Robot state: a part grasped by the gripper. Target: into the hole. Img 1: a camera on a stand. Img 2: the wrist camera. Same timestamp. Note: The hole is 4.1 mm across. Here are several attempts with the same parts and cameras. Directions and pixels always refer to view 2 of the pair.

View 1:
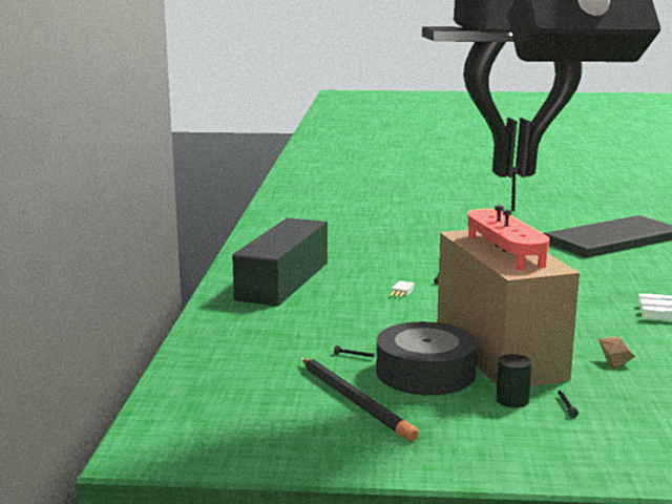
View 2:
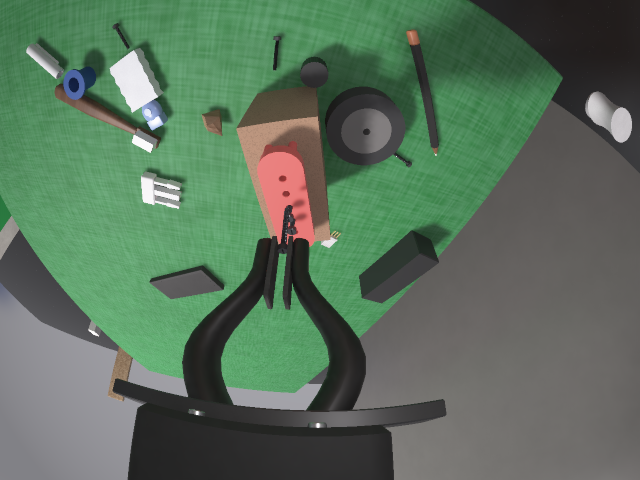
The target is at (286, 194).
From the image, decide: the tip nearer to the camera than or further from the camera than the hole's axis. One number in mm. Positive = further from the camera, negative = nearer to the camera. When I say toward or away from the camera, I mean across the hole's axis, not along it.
1.0
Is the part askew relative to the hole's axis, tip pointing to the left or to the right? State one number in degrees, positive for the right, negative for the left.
0.3
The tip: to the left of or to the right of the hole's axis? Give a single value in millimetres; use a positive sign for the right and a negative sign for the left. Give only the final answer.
1.3
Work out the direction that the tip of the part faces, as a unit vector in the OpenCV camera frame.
[0.01, -0.84, 0.54]

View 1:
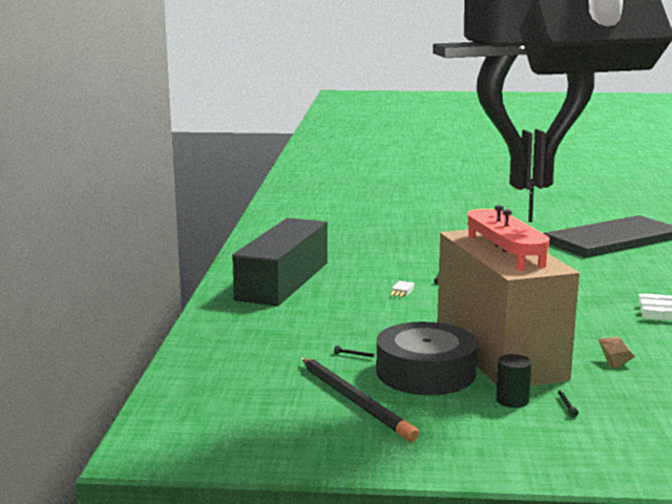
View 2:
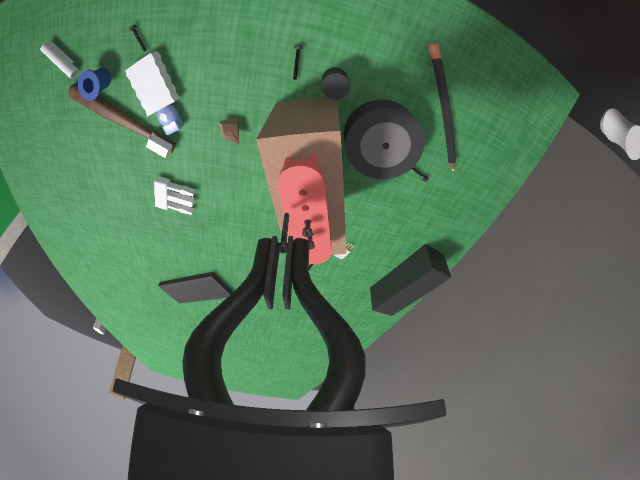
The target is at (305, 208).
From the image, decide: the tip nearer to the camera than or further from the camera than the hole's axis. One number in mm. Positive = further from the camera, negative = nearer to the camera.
2.2
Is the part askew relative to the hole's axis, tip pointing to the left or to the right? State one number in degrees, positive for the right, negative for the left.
-1.9
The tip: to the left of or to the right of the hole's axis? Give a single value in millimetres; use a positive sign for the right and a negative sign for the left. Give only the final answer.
-9.8
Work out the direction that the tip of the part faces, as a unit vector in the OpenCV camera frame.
[-0.02, -0.71, 0.70]

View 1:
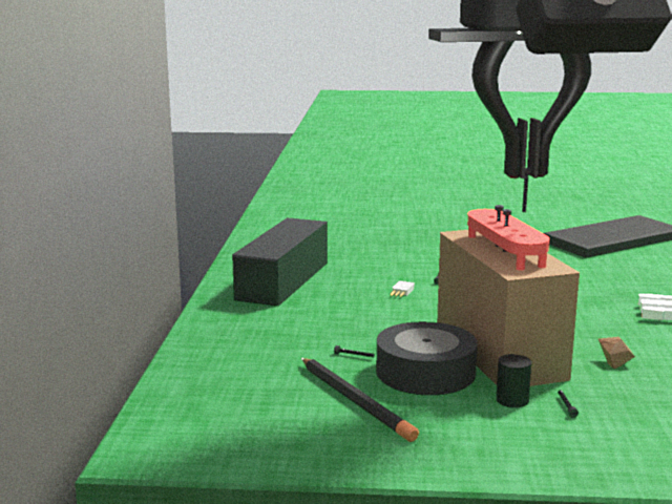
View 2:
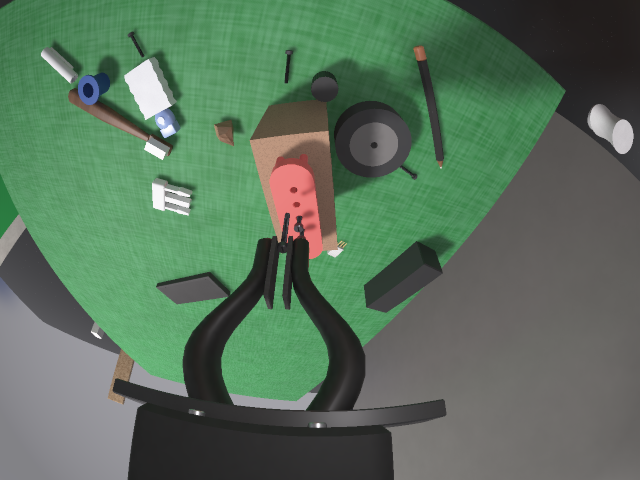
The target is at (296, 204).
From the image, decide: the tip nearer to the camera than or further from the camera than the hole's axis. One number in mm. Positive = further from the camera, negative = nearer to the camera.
-2.3
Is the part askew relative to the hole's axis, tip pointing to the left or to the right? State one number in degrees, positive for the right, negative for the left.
0.0
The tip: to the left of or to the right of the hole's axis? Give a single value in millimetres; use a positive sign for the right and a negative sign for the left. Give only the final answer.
-4.6
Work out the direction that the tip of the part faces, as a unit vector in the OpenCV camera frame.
[0.00, -0.72, 0.69]

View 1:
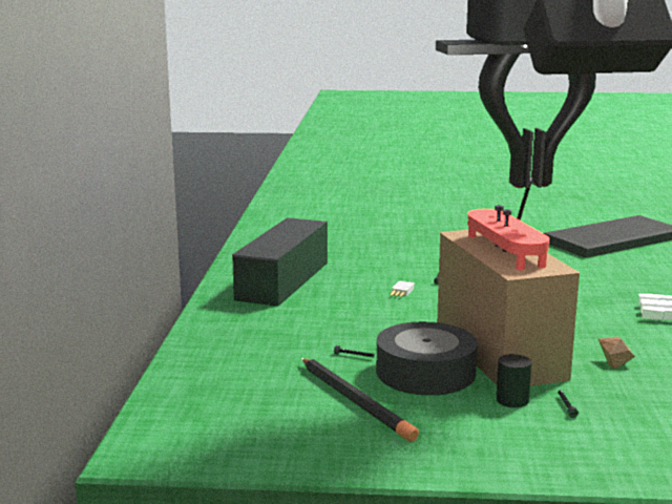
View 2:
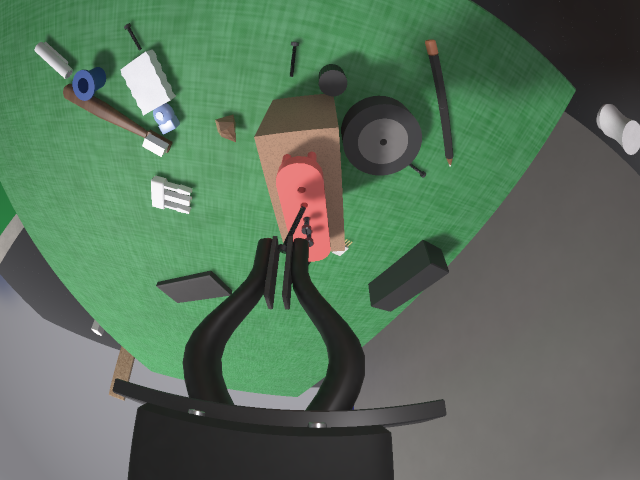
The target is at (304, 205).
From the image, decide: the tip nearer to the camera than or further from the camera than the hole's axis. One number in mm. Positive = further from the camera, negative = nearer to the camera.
-5.5
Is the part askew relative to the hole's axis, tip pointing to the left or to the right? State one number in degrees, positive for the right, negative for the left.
20.2
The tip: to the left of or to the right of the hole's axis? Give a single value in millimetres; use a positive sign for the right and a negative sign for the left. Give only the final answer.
-0.3
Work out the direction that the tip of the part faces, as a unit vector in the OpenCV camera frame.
[0.38, -0.86, 0.34]
